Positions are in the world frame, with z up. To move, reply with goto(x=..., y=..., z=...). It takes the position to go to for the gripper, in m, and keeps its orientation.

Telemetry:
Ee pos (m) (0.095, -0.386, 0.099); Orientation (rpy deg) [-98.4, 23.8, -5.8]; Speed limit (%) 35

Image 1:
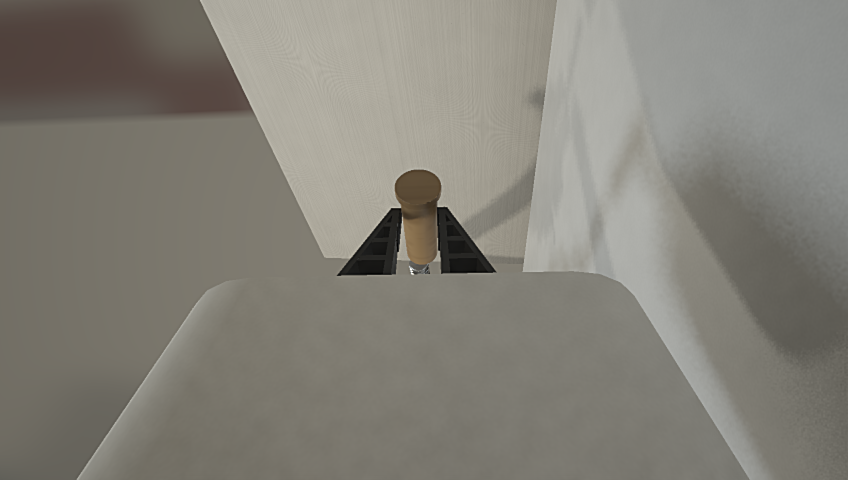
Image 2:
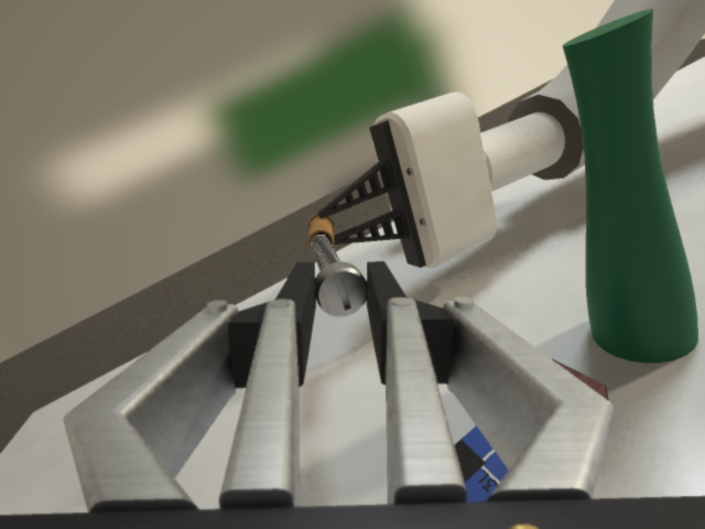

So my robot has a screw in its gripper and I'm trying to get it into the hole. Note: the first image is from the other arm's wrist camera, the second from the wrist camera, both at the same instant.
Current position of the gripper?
(0.095, -0.386, 0.099)
